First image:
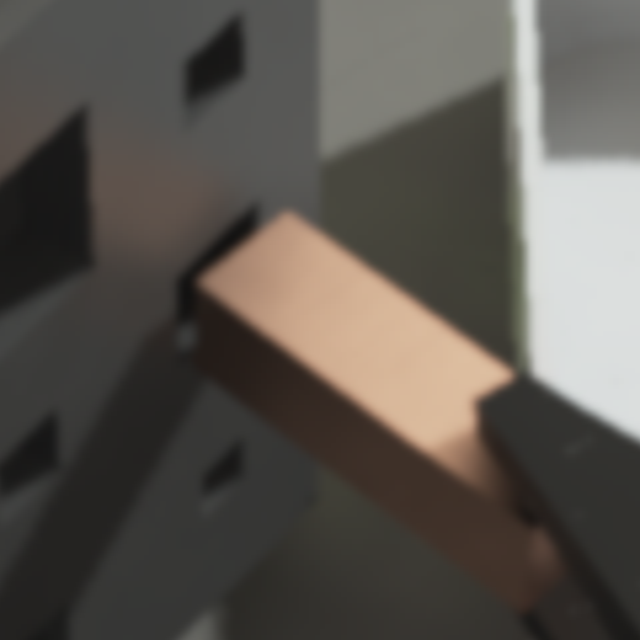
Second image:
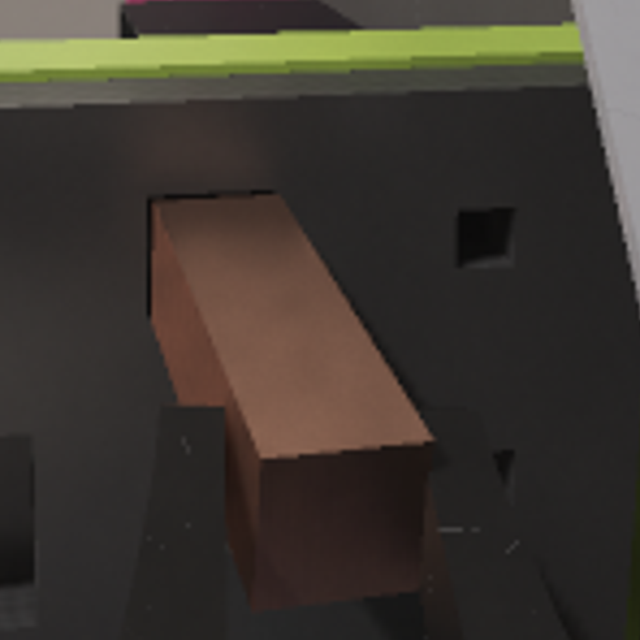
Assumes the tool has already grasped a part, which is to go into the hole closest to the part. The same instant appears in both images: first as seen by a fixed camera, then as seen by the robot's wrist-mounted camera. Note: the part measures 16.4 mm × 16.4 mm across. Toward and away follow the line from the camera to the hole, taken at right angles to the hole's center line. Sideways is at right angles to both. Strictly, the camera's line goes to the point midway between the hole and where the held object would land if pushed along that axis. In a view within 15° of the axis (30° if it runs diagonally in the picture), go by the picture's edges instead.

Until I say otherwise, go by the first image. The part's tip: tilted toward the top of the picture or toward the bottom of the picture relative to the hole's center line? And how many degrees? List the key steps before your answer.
Tip at [239, 289]
30 mm back along its center line: [418, 422]
If it were straight, that would be at [434, 399]
The difference has a component of 27.4 px toward the bottom of the picture
At about 8.18 px/mm, that's 27.4 / 8.18 = 3.3 mm
Its rear end leans asin(3.3 / 30) = 6° that way, so its tip points toward the top of the picture
Answer: Up, 6°
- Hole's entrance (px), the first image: [218, 283]
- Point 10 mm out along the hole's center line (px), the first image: [282, 318]
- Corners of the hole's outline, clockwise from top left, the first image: [175, 277], [258, 197], [259, 288], [178, 367]
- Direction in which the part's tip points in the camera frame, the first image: [-0.73, -0.55, 0.40]
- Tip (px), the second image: [214, 256]
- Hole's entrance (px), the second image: [210, 254]
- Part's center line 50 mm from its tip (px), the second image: [328, 495]
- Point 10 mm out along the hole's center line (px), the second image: [223, 284]
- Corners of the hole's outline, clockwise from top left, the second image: [146, 196], [274, 190], [272, 310], [147, 318]
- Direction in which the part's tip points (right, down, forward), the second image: [-0.23, -0.29, 0.93]
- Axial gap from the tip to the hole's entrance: 2.7 mm
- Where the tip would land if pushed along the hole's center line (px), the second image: [211, 248]
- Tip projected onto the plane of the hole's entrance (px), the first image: [222, 279]
